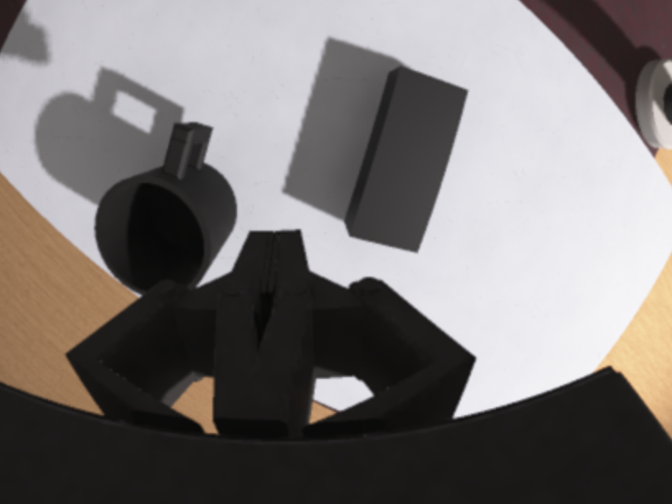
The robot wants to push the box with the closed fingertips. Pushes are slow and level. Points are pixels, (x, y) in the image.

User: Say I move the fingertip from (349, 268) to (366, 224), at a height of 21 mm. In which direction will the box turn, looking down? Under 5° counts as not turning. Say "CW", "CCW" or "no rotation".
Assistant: no rotation
